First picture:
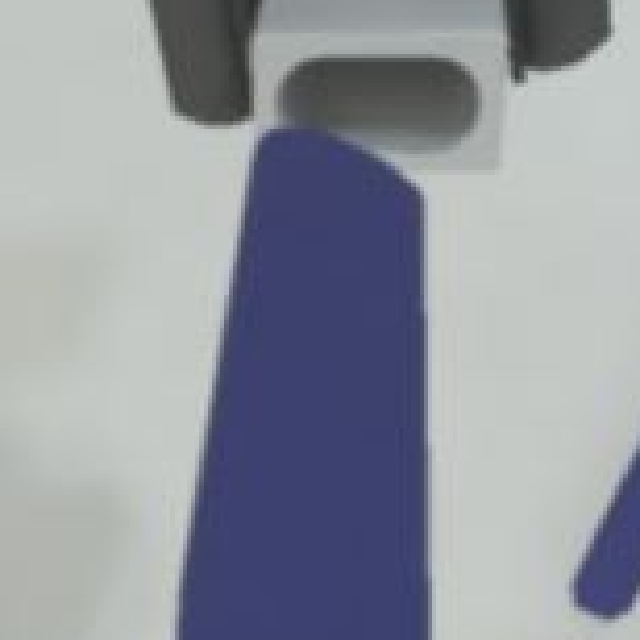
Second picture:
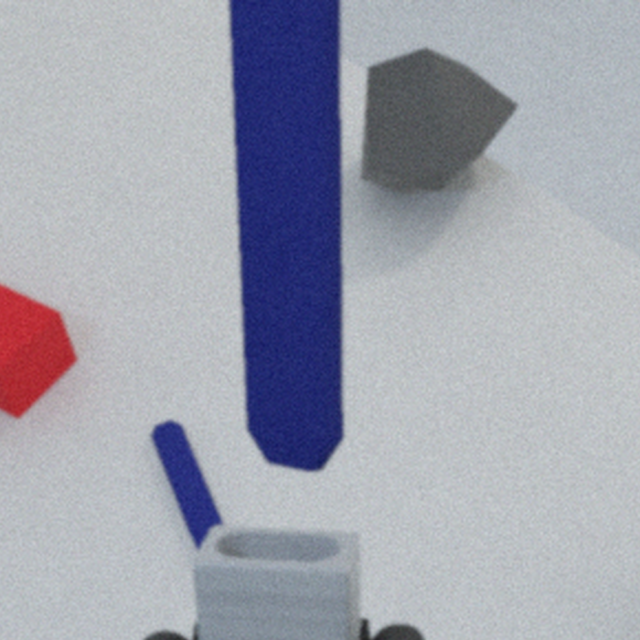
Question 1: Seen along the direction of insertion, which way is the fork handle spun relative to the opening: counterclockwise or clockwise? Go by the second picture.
It's spun clockwise.
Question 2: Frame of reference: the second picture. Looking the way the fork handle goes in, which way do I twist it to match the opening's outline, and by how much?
Counterclockwise, 26°
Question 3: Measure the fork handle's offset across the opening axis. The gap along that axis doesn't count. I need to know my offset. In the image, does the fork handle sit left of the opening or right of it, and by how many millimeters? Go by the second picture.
Right of it, 2.6 mm
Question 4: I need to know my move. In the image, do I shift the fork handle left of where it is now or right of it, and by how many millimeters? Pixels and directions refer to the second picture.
Left of it, 2.6 mm
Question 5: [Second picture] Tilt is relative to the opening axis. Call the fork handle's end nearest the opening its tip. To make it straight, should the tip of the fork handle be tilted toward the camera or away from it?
The tip should be tilted 4° away from the camera.
